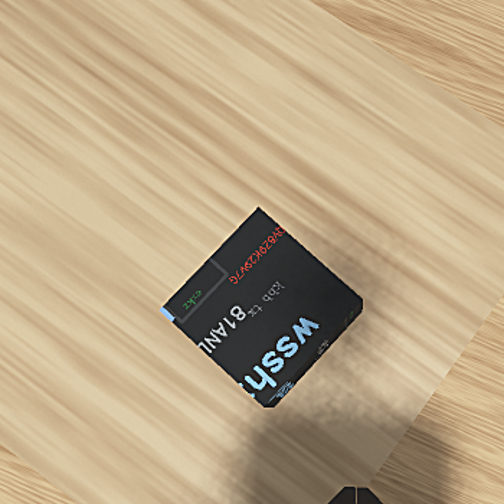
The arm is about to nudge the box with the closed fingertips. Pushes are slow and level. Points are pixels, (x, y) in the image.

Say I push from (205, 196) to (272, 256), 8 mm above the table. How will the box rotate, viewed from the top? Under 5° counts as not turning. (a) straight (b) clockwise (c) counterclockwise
b
